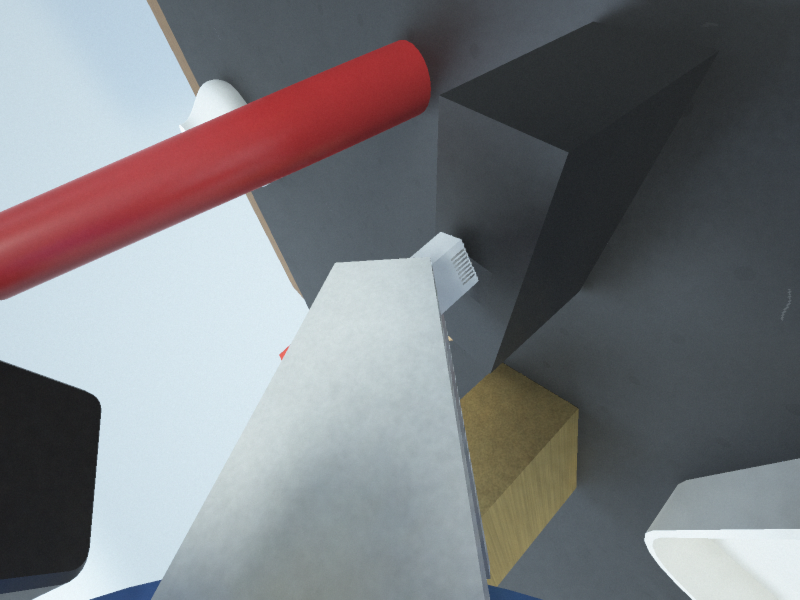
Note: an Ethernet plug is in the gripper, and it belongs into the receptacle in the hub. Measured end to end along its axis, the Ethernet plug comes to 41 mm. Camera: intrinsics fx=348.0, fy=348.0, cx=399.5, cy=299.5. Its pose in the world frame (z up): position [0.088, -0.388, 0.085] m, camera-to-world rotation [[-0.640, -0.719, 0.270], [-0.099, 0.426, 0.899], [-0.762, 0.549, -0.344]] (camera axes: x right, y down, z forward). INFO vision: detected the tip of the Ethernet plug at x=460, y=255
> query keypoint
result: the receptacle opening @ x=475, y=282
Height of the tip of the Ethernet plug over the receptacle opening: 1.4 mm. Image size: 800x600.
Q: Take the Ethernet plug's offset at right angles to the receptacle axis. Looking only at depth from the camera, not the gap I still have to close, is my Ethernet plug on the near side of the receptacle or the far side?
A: It's on the near side.
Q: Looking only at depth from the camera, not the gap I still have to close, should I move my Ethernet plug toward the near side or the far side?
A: Toward the far side.
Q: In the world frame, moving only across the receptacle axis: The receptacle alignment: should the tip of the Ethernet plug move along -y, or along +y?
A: +y
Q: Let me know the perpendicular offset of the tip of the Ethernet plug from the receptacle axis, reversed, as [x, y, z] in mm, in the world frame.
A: [-5.5, 5.3, 0.0]
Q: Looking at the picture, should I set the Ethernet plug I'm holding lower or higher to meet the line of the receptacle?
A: lower
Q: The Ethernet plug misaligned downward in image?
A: No
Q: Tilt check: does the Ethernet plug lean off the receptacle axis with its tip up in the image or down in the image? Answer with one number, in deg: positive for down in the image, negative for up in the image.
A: -5
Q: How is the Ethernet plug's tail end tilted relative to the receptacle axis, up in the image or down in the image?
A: Down
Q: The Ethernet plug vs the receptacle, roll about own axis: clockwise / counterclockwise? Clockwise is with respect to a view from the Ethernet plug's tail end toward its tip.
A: Counterclockwise
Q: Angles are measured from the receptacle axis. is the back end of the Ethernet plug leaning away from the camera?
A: yes
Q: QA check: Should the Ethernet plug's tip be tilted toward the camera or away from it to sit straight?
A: The tip should be tilted 10° away from the camera.
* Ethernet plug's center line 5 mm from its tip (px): x=443, y=270
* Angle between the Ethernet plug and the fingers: 45°
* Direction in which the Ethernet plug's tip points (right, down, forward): [0.74, -0.65, 0.17]
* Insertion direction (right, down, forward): [0.76, -0.55, 0.34]
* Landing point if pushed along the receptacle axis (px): x=465, y=252
